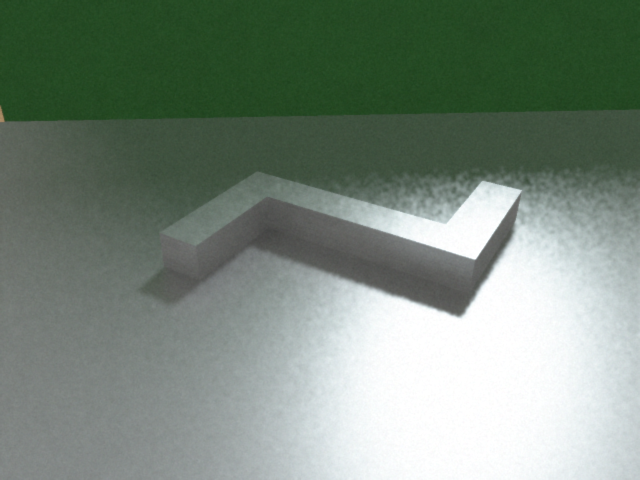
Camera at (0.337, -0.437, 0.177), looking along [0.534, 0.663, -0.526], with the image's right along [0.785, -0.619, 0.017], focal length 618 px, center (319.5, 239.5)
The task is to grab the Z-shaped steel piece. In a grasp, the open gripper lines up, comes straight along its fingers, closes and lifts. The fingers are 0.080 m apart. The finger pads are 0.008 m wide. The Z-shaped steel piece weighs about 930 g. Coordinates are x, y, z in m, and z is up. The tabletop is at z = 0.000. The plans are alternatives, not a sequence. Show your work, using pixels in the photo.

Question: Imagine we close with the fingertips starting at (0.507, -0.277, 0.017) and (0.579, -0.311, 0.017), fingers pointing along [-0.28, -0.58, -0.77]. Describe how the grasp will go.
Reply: Open fingertips: (390, 275) and (548, 256)
Their height above the table: 0.017 m
Way in: clear.
The fingers overlap it by 0.008 m from their tips.
They meet a corner or a slope.
That's too steep for friction to hold.
Answer: It slips out of the fingers as they lift.

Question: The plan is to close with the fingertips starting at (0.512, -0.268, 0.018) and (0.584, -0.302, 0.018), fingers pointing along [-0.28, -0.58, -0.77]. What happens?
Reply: Open fingertips: (384, 260) and (539, 242)
Their height above the table: 0.018 m
Way in: clear.
The fingers overlap it by 0.006 m from their tips.
They meet a corner or a slope.
That's too steep for friction to hold.
Answer: It slips out of the fingers as they lift.

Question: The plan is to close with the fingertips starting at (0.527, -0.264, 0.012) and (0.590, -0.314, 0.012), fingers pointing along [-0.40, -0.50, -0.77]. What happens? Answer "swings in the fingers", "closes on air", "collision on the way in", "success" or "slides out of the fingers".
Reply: Open fingertips: (401, 257) and (564, 260)
Their height above the table: 0.012 m
Way in: a finger hits the Z-shaped steel piece at (383, 228).
Answer: collision on the way in

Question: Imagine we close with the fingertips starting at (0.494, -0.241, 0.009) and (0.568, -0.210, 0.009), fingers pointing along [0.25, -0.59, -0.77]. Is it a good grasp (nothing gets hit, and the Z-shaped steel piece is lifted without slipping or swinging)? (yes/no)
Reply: Open fingertips: (319, 262) and (384, 196)
Their height above the table: 0.009 m
Way in: clear.
The fingers overlap it by 0.017 m from their tips.
Width at the pads: 0.022 m
Once gripped, the pads press on it head-on.
Weight: about 930 g
Center of mass: (352, 226)
The pads can hold that.
Answer: yes
